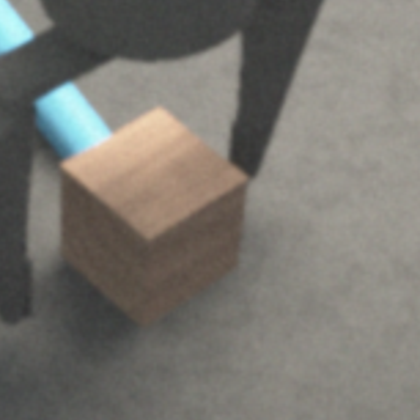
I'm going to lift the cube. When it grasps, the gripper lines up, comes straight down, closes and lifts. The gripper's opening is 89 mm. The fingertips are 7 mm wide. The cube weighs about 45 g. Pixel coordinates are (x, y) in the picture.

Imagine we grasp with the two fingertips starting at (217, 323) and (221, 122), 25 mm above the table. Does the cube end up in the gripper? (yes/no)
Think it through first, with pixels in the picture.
Way in: clear.
The fingers overlap it by 17 mm from their tips.
They meet a corner or a slope.
That's too steep for friction to hold.
Answer: no
